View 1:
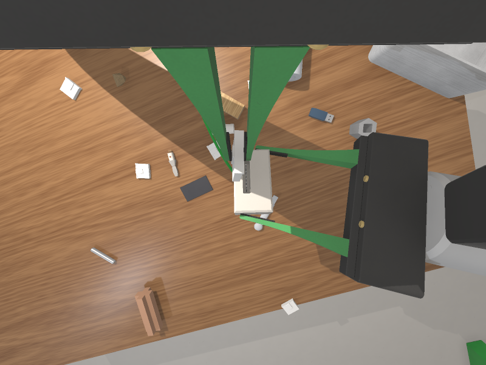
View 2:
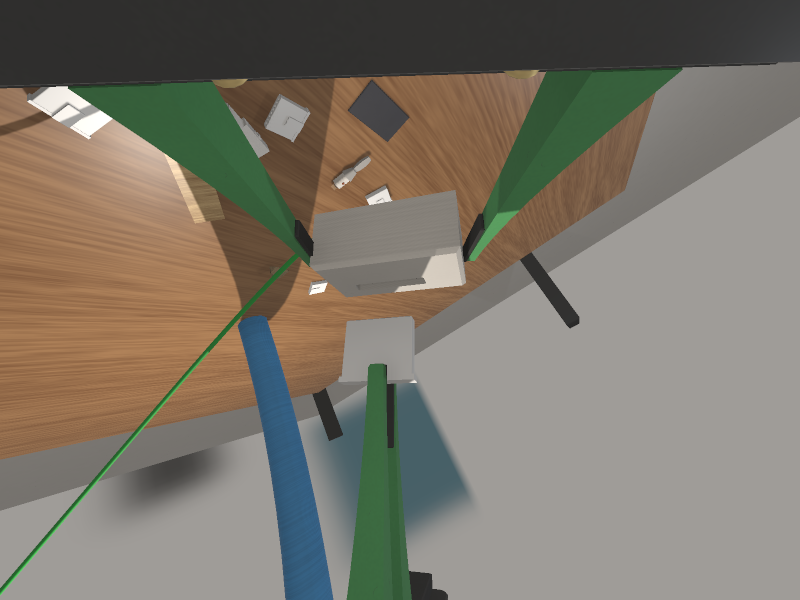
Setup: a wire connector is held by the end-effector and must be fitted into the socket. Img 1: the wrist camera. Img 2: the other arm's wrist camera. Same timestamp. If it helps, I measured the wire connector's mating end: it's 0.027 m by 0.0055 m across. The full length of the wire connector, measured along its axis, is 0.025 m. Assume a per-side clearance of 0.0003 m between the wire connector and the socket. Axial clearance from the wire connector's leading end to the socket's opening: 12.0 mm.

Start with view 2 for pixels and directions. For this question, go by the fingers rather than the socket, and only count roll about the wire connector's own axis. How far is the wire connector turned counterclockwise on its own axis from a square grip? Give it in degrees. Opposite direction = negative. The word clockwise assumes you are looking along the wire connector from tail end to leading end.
-1
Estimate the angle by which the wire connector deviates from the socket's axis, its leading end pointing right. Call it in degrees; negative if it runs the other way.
2
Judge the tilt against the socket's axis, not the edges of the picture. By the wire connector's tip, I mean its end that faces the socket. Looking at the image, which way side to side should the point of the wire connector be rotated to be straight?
Left
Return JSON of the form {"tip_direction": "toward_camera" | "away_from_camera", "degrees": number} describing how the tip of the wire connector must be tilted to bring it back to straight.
{"tip_direction": "toward_camera", "degrees": 6}
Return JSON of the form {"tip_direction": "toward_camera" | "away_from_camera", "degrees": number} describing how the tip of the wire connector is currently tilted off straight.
{"tip_direction": "away_from_camera", "degrees": 6}
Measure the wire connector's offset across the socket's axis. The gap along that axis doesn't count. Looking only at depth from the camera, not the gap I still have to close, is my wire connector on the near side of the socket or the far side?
It's on the far side.
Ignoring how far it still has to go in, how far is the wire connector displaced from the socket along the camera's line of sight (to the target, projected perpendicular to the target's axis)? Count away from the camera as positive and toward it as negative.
+9.2 mm
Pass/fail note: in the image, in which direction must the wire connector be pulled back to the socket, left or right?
Right
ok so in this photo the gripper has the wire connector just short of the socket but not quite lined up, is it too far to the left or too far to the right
too far to the left
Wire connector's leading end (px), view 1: (236, 164)
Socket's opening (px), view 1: (246, 176)
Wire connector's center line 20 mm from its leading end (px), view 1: (238, 153)
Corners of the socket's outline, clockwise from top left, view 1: (242, 160), (249, 160), (250, 193), (242, 193)
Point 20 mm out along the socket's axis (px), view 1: (247, 168)
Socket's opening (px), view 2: (390, 284)
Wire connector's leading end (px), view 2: (380, 320)
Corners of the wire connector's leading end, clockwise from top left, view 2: (346, 320), (411, 315), (414, 320), (351, 325)
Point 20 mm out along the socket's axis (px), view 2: (389, 334)
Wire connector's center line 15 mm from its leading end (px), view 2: (378, 357)
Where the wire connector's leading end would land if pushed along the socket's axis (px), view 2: (380, 293)
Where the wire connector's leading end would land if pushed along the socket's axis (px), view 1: (236, 169)
